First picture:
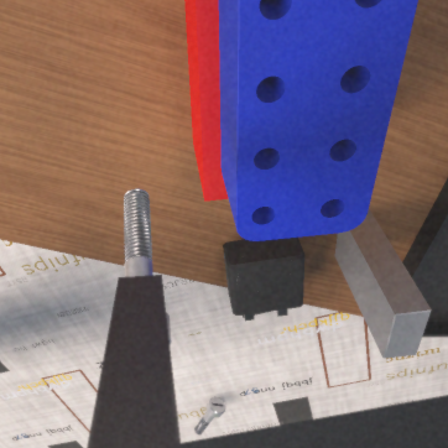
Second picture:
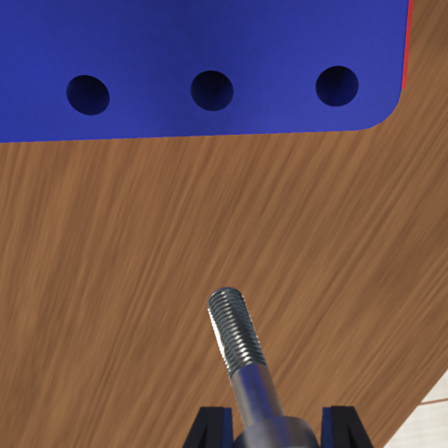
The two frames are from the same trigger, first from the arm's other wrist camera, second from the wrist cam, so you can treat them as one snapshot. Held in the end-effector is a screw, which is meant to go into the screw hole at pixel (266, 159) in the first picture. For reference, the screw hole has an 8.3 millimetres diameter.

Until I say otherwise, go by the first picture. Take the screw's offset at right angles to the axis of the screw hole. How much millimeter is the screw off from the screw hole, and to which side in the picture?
42 mm to the left
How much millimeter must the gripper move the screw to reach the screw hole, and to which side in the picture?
42 mm to the right
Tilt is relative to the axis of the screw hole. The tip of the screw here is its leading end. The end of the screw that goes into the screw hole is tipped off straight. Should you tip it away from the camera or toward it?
away
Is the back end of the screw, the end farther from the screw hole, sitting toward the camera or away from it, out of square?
Away from it
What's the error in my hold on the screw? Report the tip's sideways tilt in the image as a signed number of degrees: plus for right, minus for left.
3°
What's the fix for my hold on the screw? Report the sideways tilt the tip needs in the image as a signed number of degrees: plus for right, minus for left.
-3°
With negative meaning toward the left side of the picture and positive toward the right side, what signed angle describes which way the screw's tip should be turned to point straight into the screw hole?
-3°
